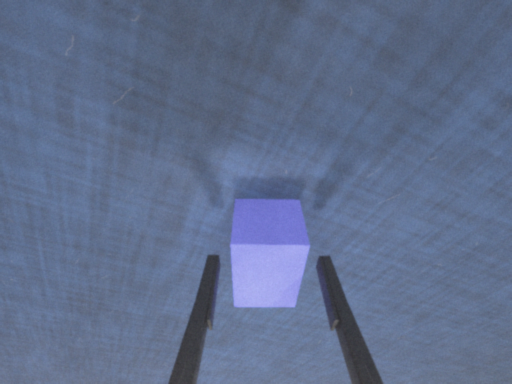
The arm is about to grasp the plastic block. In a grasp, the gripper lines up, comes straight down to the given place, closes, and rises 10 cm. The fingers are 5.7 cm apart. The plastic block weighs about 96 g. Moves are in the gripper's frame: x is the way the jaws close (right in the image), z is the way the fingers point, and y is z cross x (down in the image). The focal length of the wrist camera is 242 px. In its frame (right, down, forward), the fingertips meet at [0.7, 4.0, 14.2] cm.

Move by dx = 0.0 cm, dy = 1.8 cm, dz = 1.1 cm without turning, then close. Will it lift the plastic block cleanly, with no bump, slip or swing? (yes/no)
yes
